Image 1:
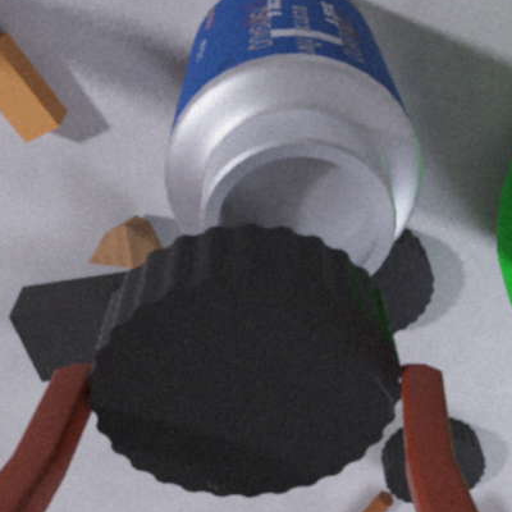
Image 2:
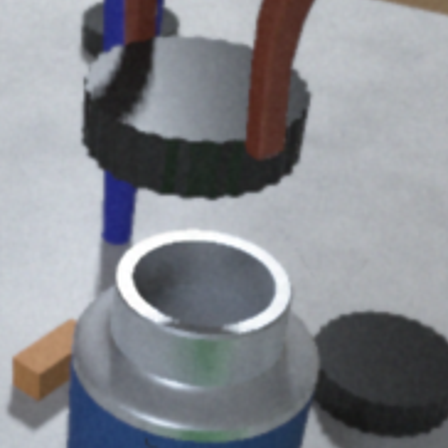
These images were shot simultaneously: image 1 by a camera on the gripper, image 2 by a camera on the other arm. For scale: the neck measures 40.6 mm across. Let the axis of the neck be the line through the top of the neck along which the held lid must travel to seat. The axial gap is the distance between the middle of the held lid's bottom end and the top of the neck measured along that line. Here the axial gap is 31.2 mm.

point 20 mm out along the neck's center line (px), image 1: (305, 289)
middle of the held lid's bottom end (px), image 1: (251, 342)
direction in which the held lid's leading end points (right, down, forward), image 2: [-0.02, 0.78, 0.63]
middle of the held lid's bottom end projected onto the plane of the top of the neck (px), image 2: (176, 258)
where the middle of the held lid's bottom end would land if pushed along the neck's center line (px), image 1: (252, 239)
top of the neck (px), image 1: (300, 229)

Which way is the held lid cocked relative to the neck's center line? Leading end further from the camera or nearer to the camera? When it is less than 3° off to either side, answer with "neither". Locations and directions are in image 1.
neither
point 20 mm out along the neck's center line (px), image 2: (213, 206)
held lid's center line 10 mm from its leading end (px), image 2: (195, 98)

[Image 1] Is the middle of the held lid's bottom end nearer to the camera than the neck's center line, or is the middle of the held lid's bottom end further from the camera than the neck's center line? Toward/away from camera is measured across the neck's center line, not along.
further
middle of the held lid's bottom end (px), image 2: (190, 140)
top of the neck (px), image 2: (203, 280)
